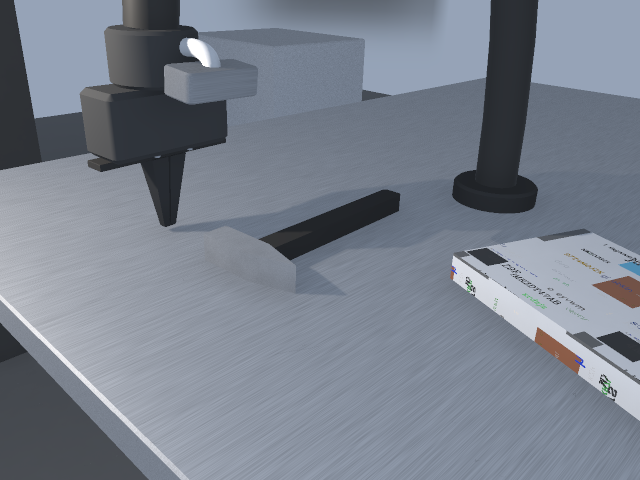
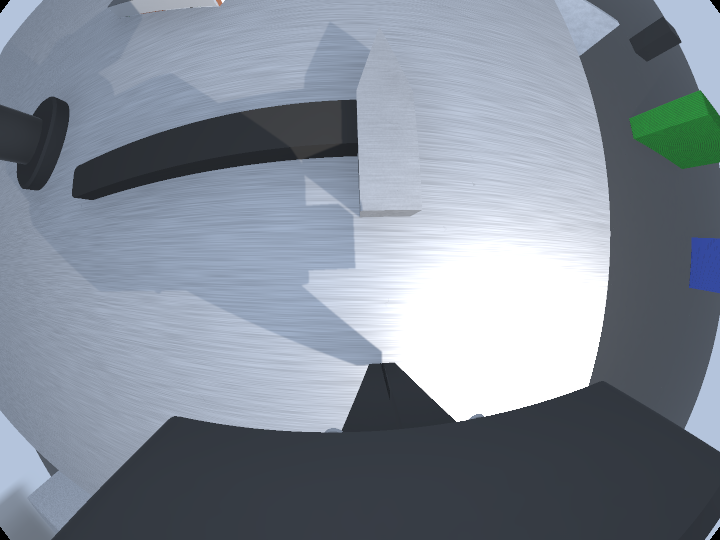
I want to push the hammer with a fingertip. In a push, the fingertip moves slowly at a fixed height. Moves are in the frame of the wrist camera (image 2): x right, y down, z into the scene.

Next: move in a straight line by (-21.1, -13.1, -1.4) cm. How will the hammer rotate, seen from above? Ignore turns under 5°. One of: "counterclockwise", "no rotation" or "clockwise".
clockwise
